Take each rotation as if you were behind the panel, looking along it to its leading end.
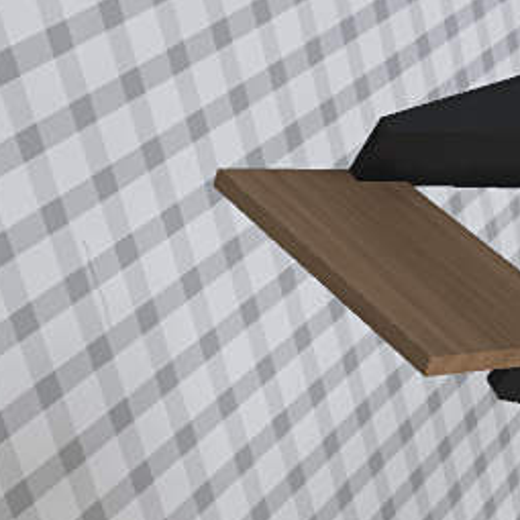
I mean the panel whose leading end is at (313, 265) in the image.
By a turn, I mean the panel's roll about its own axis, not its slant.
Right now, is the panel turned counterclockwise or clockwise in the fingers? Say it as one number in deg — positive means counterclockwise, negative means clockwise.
-17

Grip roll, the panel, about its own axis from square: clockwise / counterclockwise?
Clockwise
